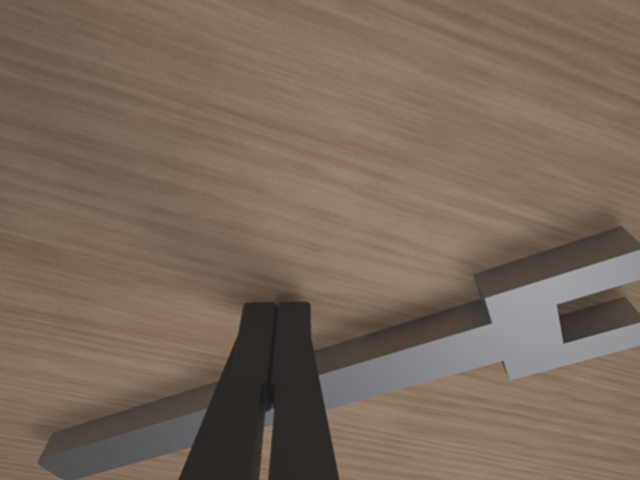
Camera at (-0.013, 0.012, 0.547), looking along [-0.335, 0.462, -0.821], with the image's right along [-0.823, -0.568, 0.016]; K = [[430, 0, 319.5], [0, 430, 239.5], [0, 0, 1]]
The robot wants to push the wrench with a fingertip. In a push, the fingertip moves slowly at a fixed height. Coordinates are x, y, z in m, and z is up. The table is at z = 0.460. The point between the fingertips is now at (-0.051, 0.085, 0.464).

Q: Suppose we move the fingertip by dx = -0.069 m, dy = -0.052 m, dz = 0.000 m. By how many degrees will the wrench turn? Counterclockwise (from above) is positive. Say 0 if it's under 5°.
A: -14

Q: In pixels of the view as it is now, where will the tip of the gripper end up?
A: (606, 301)

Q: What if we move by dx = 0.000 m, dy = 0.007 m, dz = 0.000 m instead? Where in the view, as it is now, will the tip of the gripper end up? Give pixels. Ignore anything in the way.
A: (264, 332)

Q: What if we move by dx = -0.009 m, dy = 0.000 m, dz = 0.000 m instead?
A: (306, 329)

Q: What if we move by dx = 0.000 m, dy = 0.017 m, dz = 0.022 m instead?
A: (235, 423)
